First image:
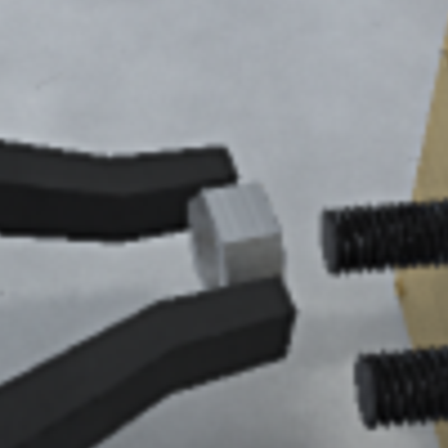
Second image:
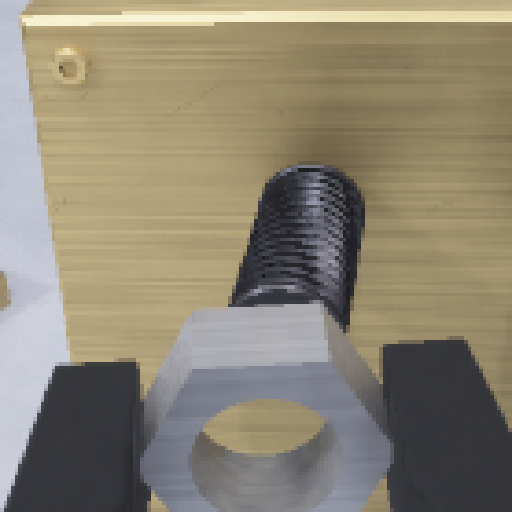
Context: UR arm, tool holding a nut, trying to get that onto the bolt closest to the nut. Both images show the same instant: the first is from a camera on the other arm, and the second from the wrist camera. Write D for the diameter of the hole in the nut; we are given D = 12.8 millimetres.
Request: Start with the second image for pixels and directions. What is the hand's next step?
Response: Tilt the nut's rear end 9° left and 6° away from the camera, pivoting on its leading end. Move the nut 0.6 mm right. Then slide it straight on.

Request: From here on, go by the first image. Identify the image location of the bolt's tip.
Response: [326, 242]

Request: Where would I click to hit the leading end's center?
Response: [264, 242]

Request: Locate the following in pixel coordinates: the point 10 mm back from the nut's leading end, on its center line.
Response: [208, 253]

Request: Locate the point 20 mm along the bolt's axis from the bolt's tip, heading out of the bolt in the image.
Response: [210, 251]

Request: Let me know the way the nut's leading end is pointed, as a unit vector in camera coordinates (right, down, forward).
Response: [0.95, -0.13, 0.27]

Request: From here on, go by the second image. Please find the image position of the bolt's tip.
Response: [283, 337]

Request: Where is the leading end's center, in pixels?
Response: [262, 397]

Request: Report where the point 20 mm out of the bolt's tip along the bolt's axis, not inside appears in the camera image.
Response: [253, 468]

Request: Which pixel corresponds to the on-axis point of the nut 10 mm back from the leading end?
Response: [266, 461]

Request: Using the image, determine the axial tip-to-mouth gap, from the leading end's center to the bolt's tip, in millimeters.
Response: 10.7

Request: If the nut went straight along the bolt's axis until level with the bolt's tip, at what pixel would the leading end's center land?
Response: [278, 331]

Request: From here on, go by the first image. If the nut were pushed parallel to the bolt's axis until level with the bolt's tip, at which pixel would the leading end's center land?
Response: [326, 237]

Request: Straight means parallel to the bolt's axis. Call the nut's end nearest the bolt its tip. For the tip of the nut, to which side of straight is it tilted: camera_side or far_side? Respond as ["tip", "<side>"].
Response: ["tip", "far_side"]

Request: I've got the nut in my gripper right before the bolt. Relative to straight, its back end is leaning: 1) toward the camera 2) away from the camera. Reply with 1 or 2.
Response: 1

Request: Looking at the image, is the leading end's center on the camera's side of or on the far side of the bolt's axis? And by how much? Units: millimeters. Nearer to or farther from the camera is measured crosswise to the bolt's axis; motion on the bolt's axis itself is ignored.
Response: 0.2 mm to the camera's side
